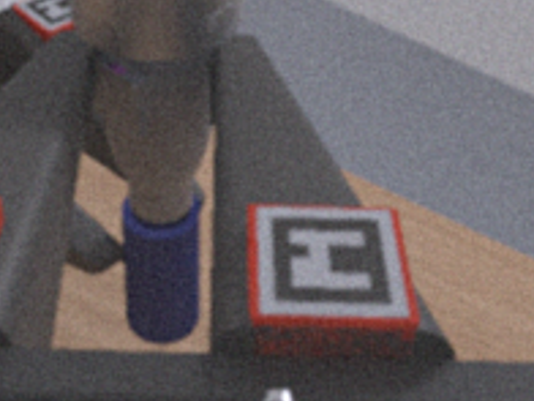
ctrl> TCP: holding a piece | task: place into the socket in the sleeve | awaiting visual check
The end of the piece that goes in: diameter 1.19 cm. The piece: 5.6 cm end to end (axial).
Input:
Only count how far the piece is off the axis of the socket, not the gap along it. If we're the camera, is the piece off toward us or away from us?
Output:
toward us
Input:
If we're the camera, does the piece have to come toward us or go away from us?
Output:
away from us
